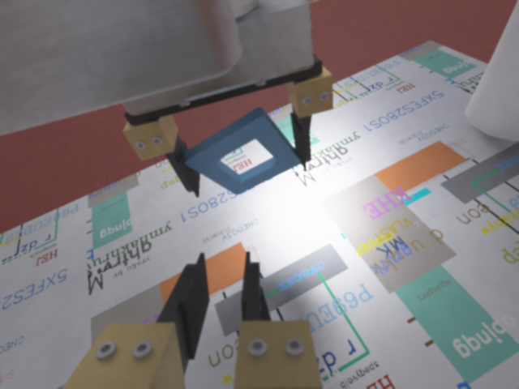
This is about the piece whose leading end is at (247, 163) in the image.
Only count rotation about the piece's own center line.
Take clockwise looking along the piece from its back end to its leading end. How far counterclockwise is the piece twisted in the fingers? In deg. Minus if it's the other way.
-21
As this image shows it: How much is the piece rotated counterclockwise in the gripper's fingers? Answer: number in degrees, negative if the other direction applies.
21
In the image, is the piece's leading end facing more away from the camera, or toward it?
toward
